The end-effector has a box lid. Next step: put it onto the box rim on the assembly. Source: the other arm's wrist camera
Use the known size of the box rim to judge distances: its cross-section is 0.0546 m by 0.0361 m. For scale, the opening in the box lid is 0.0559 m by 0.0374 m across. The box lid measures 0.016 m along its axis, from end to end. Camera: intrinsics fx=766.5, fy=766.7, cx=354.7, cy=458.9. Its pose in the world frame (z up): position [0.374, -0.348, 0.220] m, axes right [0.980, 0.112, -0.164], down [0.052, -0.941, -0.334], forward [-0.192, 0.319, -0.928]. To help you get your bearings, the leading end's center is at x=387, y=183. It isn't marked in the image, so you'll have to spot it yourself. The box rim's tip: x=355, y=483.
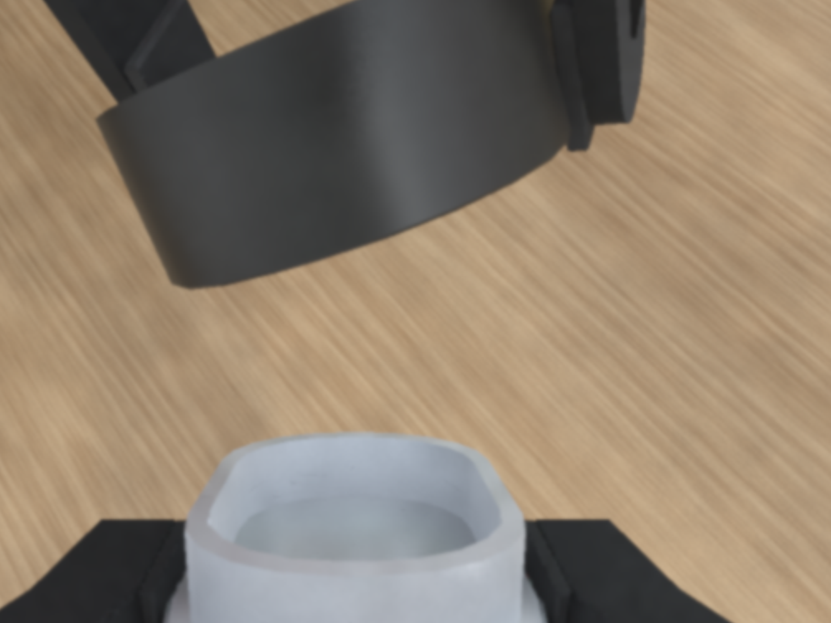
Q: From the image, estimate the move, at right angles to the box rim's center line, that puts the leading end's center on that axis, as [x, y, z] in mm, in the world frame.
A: [-3.1, -1.8, 2.6]
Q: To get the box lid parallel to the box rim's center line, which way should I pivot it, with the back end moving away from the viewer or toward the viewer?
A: away
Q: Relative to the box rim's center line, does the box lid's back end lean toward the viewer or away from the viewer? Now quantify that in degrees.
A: 12° toward
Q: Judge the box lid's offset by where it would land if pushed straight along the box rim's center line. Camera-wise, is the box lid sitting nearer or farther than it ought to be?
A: farther
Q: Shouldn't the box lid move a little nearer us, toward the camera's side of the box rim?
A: Yes
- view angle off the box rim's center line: 73°
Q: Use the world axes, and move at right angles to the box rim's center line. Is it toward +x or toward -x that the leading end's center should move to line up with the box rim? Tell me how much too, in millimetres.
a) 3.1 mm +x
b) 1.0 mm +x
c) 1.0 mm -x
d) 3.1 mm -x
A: d
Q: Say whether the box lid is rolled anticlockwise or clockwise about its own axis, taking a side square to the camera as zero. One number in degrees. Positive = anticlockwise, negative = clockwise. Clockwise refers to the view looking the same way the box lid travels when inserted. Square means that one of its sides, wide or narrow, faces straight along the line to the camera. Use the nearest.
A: -17
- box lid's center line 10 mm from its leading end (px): x=358, y=90
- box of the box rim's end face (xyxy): [187, 432, 524, 575]
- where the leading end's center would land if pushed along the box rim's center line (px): x=384, y=478
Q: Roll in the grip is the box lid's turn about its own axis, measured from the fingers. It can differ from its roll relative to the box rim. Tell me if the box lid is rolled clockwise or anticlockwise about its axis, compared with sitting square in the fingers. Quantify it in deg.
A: 10° anticlockwise
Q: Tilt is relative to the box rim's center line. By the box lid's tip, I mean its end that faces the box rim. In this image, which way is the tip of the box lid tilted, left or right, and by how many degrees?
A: Right, 19 degrees
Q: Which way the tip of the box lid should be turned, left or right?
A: It should be turned to the left.
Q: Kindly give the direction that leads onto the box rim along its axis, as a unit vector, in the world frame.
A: [0.00, -0.82, -0.57]
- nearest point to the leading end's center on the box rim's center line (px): x=355, y=181
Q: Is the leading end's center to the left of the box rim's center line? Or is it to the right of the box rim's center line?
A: right
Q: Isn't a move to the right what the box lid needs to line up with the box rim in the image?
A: No
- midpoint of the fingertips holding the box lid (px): x=381, y=125
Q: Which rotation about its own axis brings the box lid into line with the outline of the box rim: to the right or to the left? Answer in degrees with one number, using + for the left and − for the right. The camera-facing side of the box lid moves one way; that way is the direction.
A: -19
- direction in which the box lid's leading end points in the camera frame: [0.33, 0.84, 0.43]
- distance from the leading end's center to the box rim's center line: 4.4 mm
